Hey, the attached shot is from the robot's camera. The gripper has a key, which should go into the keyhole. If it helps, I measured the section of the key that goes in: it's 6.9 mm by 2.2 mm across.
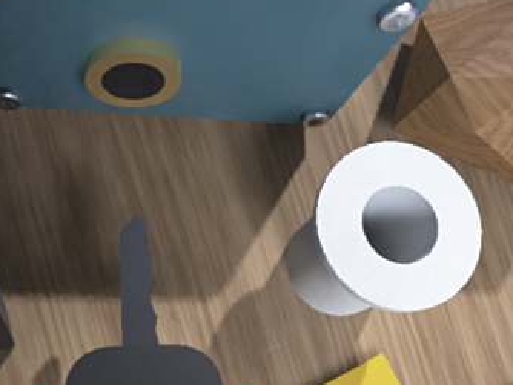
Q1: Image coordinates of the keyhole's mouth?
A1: (133, 82)
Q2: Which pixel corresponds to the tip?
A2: (137, 220)
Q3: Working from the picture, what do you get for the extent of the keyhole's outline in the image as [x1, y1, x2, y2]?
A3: [114, 77, 152, 86]
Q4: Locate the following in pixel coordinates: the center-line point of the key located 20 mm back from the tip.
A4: (141, 320)
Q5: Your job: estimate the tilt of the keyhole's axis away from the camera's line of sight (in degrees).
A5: 58
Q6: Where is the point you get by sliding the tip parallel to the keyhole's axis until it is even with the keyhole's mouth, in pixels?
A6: (136, 70)
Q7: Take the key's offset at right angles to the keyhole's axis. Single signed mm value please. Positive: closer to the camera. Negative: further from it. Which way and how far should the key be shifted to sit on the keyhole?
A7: -4
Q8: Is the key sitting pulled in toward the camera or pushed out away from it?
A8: Pulled in toward the camera, 4 mm.
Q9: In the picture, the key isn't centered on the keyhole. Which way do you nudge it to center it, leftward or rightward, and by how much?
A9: Leftward, 1 mm
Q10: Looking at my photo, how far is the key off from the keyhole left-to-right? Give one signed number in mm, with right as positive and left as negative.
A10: +1 mm
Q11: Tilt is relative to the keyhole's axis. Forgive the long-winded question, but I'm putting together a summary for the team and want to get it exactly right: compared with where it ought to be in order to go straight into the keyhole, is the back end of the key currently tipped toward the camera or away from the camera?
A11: Toward
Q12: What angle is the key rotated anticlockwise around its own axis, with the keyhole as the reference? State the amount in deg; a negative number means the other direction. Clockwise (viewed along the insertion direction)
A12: 7
